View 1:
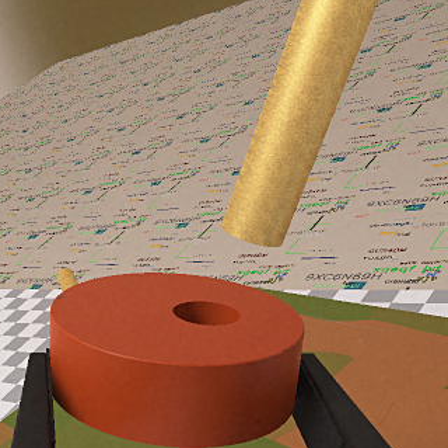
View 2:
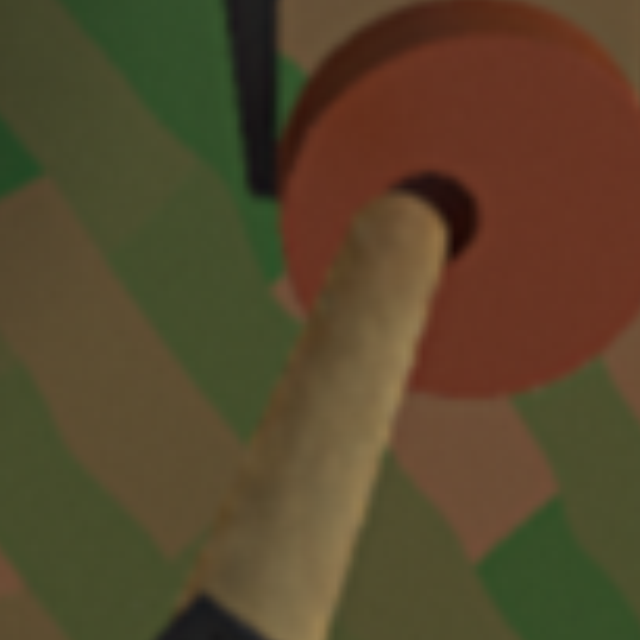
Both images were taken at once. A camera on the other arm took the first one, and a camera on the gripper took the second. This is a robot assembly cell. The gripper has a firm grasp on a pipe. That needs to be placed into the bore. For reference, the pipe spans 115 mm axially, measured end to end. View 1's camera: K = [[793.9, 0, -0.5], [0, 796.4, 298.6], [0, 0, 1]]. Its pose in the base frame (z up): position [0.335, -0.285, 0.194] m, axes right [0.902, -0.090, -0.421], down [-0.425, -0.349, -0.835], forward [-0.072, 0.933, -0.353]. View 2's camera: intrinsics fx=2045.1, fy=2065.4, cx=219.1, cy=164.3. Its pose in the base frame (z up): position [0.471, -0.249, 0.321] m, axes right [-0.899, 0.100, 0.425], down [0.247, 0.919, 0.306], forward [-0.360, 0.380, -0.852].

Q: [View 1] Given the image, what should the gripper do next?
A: Swing the pipe's rear end 14° left, pivoting on its tip. Shift the pipe 7 mm left and 3 mm to the far side. Then slide it straight in.
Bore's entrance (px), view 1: x=206, y=312
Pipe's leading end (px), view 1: x=251, y=234
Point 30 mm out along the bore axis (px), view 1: x=220, y=159
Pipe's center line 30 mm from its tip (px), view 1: x=313, y=68
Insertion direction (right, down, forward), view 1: [0.01, 0.94, 0.35]
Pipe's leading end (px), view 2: x=397, y=240
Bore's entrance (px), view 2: x=427, y=220
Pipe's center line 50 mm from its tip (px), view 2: x=324, y=428
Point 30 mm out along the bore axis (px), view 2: x=456, y=333
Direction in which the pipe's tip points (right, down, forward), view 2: [0.21, -0.31, 0.93]
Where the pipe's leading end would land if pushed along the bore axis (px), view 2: x=384, y=181
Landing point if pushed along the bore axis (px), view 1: x=241, y=322
